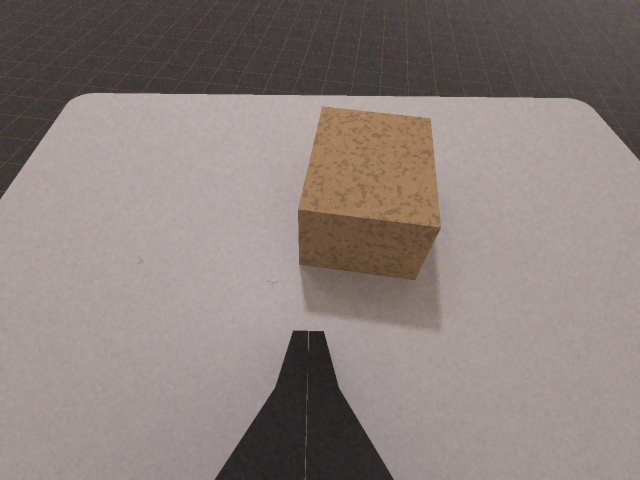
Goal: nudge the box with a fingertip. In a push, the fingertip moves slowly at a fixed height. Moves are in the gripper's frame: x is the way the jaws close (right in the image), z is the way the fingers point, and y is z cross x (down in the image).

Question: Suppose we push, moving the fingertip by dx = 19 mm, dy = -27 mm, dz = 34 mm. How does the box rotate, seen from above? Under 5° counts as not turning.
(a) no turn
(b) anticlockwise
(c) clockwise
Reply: a

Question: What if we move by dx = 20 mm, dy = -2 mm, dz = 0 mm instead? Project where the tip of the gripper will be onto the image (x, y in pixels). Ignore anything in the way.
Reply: (360, 334)

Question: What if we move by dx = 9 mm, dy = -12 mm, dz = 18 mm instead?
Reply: (330, 291)

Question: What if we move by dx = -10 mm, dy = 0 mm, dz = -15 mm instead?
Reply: (279, 360)
